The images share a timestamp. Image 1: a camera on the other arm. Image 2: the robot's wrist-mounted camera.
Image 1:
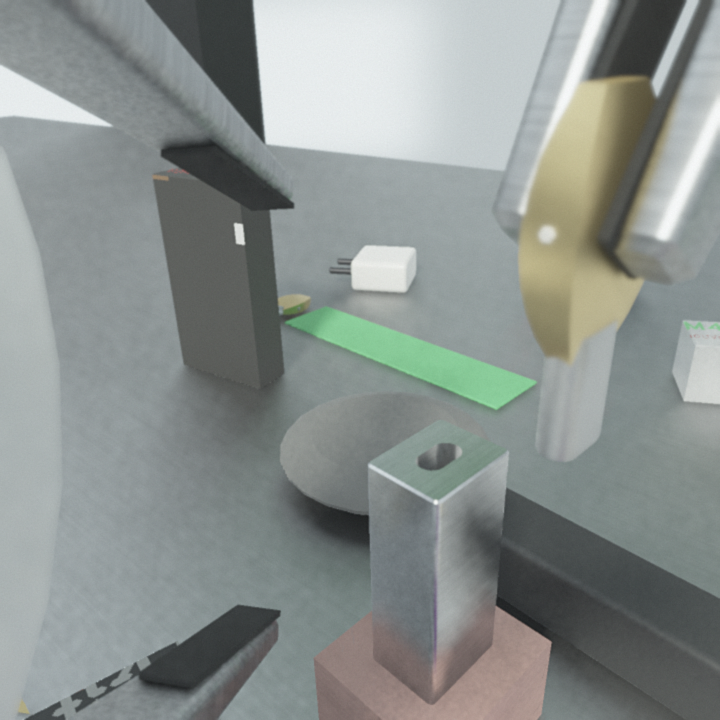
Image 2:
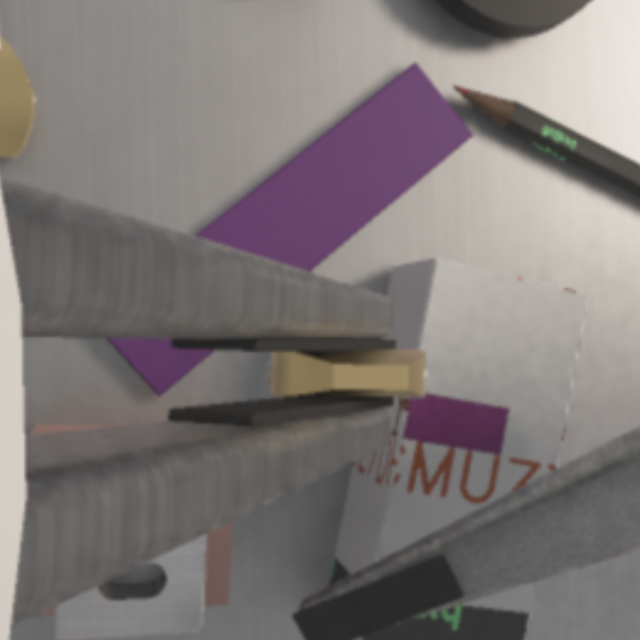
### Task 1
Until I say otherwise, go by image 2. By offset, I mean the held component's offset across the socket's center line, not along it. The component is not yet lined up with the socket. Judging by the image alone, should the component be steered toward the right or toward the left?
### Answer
Toward the left

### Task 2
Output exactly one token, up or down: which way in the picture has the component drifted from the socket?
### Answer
up
